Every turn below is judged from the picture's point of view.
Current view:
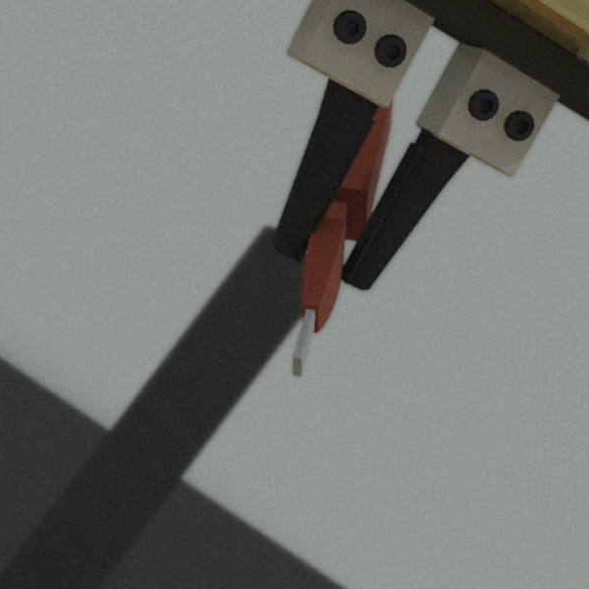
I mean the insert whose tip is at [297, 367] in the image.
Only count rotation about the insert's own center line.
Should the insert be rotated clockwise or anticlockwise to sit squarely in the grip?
clockwise
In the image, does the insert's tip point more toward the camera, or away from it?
toward
